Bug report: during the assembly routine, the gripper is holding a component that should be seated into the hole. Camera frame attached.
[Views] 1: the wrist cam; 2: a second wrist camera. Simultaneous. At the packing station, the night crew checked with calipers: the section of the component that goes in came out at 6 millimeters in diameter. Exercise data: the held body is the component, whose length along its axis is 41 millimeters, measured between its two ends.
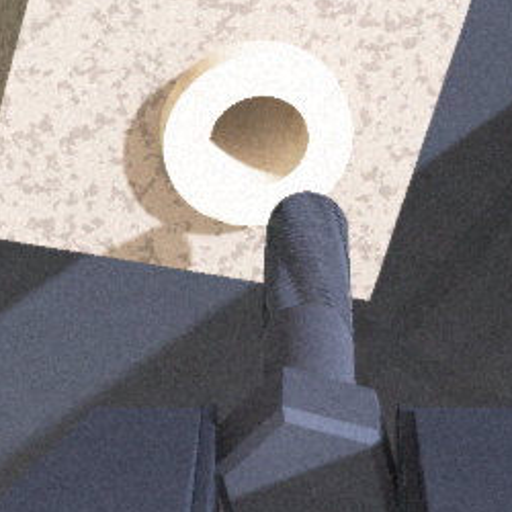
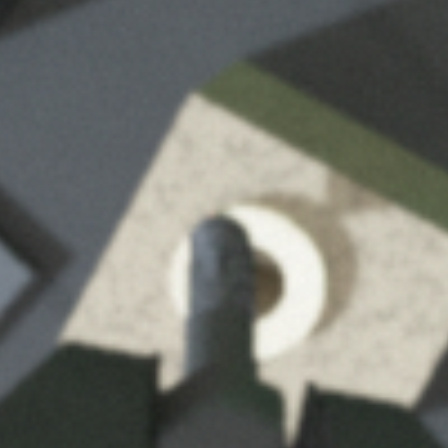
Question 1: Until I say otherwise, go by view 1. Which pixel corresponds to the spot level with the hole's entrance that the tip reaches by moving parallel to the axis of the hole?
[294, 191]
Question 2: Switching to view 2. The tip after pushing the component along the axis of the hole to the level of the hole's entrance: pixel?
[229, 230]
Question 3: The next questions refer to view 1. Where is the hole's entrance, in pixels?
[259, 141]
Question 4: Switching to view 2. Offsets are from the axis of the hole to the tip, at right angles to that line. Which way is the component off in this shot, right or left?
It's off to the left.
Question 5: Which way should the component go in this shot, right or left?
It should go right.
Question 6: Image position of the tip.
[221, 242]
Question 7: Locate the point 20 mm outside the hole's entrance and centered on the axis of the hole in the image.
[215, 337]
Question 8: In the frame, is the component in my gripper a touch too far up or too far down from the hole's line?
up
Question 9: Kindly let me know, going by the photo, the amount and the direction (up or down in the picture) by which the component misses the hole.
Up, 5 mm
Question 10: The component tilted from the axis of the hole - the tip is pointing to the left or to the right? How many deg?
8.1 deg left
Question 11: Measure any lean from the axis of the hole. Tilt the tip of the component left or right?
Right
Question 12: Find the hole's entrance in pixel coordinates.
[247, 283]
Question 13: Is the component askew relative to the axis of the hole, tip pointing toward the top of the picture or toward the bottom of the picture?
up
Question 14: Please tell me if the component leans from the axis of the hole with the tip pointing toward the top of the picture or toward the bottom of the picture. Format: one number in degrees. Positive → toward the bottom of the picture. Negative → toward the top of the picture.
-10.3
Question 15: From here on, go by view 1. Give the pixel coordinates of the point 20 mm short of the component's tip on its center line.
[307, 341]
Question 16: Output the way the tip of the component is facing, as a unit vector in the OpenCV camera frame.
[0.00, -0.25, 0.97]
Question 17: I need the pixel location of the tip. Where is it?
[307, 227]
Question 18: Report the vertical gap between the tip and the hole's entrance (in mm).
5
